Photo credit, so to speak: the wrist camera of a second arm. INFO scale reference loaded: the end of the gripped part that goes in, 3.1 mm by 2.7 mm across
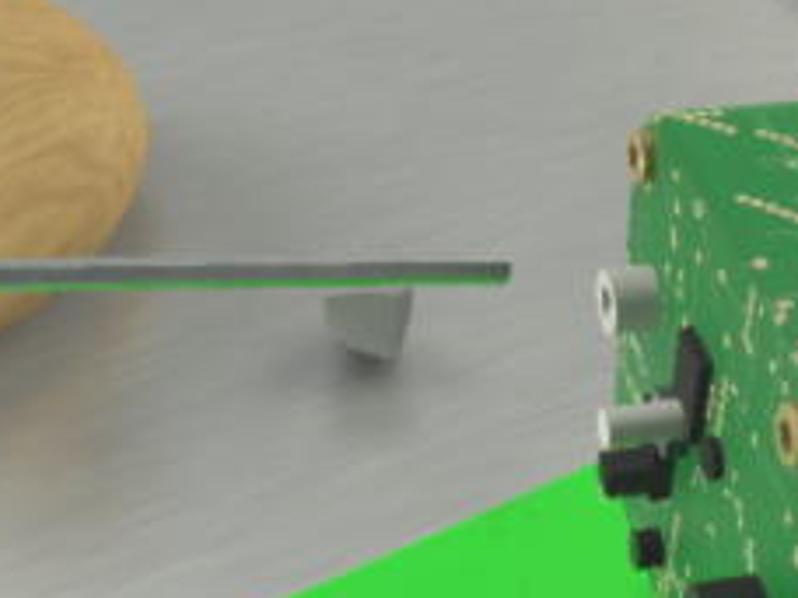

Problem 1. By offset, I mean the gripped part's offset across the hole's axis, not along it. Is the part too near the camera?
No
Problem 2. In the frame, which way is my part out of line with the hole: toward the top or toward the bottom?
top
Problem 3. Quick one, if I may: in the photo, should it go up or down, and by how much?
Down, 4.5 mm
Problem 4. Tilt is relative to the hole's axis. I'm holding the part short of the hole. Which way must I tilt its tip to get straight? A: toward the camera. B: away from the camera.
A
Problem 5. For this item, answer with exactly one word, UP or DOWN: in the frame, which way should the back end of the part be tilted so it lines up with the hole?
DOWN
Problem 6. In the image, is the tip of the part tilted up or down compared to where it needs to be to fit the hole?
down
